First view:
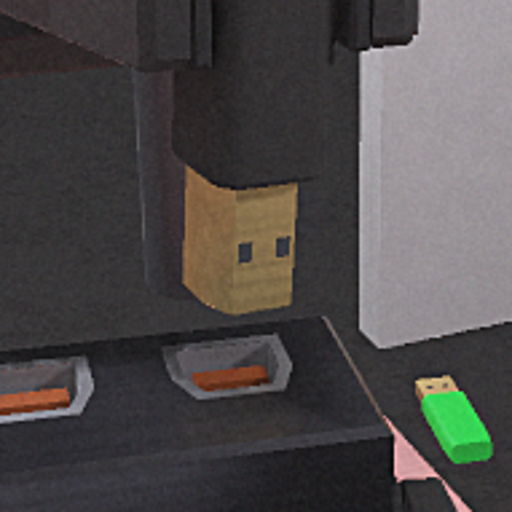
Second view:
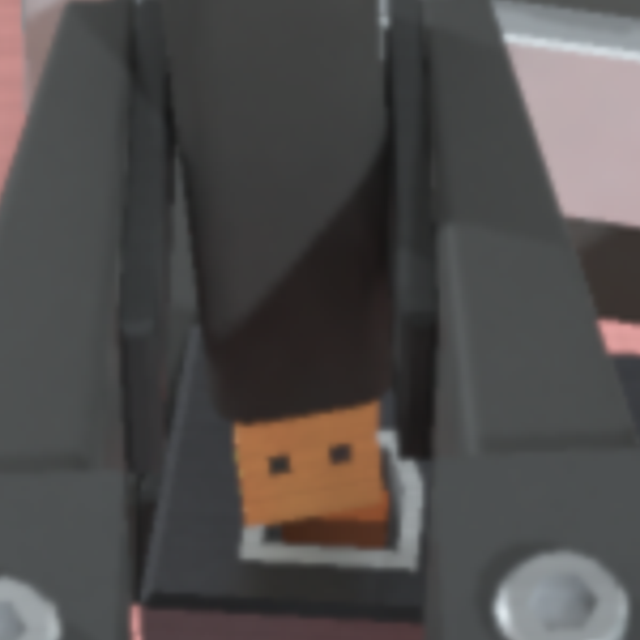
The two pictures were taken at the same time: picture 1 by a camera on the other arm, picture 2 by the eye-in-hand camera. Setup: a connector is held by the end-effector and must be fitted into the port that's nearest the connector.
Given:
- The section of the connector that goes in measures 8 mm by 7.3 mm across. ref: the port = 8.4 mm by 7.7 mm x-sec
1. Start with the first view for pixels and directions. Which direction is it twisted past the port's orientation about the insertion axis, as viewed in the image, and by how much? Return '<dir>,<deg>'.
counterclockwise,13.8
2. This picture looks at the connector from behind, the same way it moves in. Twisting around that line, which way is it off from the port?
Counterclockwise.
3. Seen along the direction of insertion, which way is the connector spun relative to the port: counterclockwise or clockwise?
It's spun counterclockwise.
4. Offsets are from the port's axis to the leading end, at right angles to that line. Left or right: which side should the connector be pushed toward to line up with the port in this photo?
left
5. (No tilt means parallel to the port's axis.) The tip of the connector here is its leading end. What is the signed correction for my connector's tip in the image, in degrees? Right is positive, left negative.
2.9°
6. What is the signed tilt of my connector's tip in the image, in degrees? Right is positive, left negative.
-2.9°
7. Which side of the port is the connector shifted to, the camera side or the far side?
The far side, 3 mm.
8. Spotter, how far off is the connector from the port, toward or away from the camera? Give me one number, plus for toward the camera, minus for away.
-3 mm
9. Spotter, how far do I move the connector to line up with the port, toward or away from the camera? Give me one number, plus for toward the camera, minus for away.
+3 mm
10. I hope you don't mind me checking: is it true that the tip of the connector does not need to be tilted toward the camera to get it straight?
Yes
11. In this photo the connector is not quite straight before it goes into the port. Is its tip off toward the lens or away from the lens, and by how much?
Toward the lens, 2.1°
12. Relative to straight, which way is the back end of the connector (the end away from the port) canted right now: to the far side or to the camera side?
Far side
